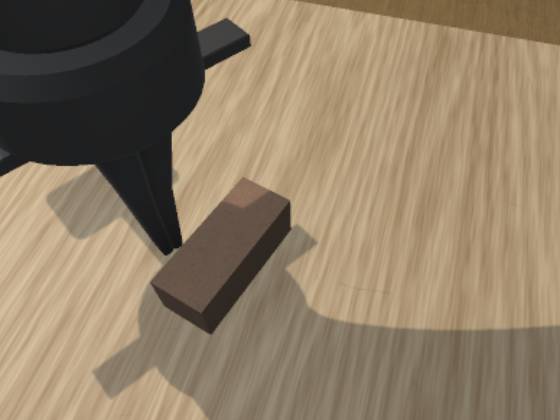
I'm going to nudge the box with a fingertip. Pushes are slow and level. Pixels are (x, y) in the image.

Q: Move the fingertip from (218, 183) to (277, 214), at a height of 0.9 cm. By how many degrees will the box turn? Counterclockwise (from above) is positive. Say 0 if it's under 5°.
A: -32
